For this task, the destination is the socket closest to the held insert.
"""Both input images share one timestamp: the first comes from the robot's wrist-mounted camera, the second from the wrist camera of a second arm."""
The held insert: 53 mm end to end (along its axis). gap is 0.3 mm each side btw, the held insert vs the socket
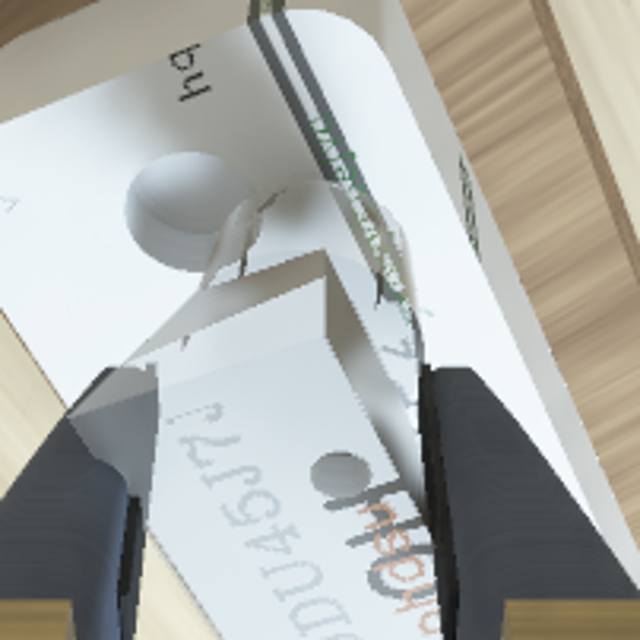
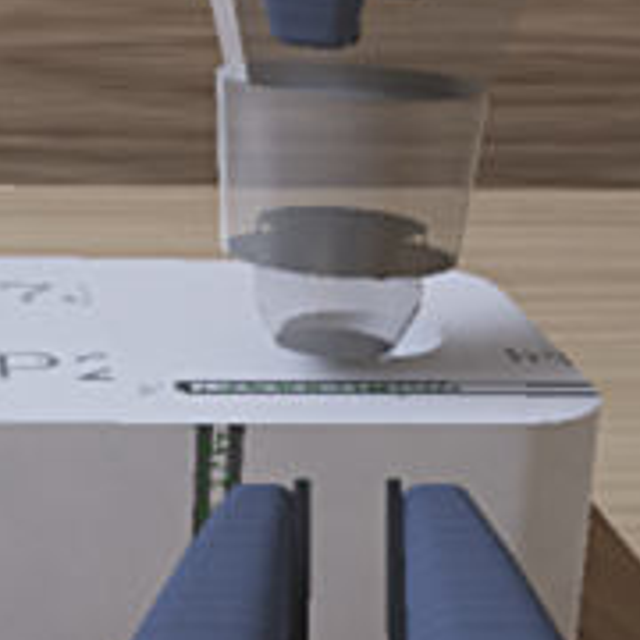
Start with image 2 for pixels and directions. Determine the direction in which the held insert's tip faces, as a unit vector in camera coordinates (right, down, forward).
[-0.07, 0.96, 0.28]
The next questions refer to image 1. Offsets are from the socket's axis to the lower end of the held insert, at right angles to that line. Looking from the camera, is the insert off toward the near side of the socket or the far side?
Near side
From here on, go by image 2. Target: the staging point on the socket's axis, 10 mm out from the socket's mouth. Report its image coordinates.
(367, 238)
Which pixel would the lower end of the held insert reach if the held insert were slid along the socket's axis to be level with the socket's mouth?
(331, 372)
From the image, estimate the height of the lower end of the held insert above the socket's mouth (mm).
3.0
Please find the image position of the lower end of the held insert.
(333, 343)
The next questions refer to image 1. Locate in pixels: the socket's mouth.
(193, 213)
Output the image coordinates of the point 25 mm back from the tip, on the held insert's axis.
(303, 349)
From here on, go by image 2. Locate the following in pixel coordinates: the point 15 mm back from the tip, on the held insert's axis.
(345, 190)
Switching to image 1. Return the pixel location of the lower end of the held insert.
(317, 225)
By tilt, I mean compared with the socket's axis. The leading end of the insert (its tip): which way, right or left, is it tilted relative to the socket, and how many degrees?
Right, 2.3°
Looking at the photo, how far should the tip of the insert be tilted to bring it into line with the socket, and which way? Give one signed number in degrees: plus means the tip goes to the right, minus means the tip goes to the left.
-2.3°
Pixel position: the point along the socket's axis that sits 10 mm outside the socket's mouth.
(186, 258)
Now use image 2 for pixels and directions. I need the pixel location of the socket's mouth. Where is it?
(361, 332)
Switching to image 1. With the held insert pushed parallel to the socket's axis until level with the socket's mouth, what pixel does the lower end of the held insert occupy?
(318, 212)
